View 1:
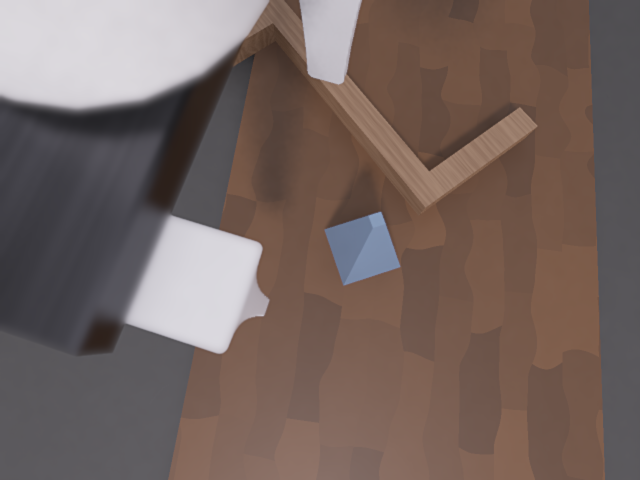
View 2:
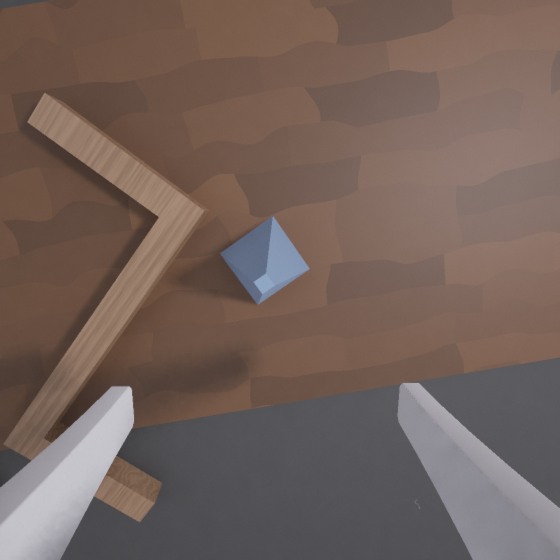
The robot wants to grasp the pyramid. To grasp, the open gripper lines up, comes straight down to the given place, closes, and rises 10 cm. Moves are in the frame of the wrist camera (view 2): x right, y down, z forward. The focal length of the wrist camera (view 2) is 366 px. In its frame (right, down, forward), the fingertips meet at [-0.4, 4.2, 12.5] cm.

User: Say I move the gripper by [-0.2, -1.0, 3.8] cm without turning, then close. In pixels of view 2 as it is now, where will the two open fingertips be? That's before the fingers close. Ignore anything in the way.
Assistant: [164, 352] and [367, 351]

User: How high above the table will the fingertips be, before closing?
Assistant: 3.8 cm

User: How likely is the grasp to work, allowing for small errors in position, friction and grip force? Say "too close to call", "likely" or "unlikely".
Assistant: unlikely

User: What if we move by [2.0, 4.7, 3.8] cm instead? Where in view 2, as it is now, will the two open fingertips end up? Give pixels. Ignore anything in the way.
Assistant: [212, 481] and [416, 477]

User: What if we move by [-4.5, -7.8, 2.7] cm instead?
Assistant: [50, 192] and [271, 193]

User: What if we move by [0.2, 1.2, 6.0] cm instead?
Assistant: [183, 388] and [363, 386]

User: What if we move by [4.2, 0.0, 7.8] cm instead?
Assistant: [266, 356] and [428, 354]
